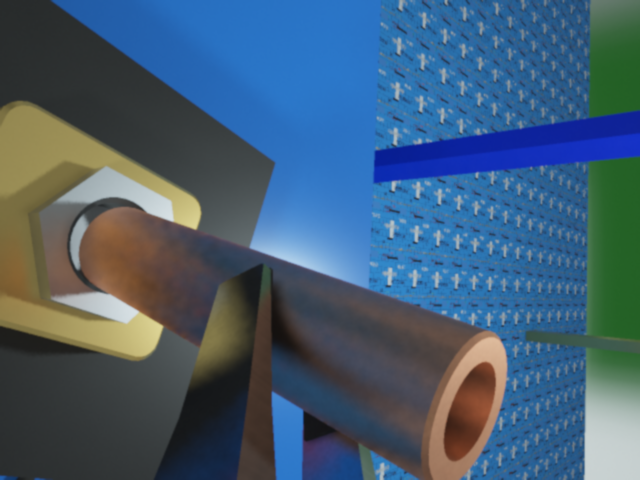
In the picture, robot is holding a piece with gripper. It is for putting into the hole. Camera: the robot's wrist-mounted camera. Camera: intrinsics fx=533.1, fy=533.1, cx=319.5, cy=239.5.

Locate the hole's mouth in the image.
[116, 245]

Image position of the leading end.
[122, 249]

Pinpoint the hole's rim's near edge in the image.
[73, 246]

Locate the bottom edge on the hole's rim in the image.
[116, 289]

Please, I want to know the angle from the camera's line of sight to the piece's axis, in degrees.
30.1 degrees

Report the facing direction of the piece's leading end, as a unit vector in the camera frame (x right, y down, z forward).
[-0.72, -0.21, 0.66]

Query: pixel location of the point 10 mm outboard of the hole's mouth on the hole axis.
[132, 245]

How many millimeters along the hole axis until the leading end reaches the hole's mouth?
4 mm

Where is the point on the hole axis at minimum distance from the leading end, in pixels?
[122, 245]

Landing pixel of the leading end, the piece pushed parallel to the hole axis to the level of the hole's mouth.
[115, 249]

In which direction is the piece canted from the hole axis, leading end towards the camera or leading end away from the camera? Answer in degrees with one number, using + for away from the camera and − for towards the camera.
1.0

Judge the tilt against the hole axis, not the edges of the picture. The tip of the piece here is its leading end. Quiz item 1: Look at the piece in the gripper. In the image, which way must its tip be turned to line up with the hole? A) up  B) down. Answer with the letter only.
B

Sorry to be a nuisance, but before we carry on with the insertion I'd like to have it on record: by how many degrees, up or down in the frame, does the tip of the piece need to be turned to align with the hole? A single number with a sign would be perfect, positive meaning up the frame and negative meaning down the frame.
-12.9°

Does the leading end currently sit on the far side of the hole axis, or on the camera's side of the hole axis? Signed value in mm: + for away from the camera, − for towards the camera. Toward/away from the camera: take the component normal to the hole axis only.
0

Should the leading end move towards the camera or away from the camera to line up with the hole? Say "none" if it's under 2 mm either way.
none

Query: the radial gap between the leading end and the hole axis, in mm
1 mm
